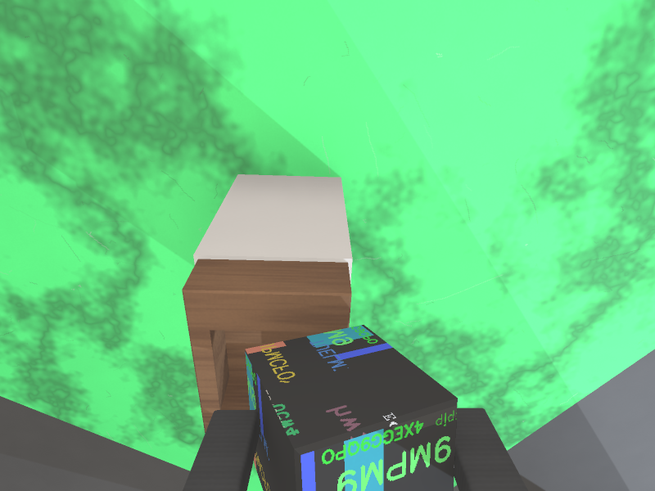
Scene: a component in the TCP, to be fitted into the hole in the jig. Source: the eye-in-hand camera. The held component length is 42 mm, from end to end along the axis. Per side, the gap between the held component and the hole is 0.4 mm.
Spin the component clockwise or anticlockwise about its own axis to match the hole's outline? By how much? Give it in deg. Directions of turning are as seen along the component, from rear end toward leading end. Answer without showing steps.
0.4 deg clockwise

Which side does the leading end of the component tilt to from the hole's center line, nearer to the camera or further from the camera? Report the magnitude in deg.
18.5 deg further

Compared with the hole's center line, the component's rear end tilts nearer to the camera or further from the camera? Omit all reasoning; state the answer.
nearer

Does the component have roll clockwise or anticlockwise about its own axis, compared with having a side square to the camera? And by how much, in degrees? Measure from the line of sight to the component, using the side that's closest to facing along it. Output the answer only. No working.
27.3 deg clockwise

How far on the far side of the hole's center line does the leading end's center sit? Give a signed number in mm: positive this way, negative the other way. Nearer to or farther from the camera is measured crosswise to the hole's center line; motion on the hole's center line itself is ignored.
-6.9

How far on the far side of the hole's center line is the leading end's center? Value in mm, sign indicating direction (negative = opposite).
-6.9
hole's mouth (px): (271, 374)
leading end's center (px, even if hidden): (309, 390)
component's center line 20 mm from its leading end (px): (338, 433)
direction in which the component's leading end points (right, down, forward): [-0.39, -0.19, 0.90]
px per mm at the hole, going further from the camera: 2.3
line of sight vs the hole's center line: 46.2 deg
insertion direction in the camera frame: [-0.02, -0.47, 0.88]
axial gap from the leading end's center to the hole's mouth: 11.8 mm
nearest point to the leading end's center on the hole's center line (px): (267, 405)
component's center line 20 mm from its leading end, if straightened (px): (307, 456)
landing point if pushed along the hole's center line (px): (310, 360)
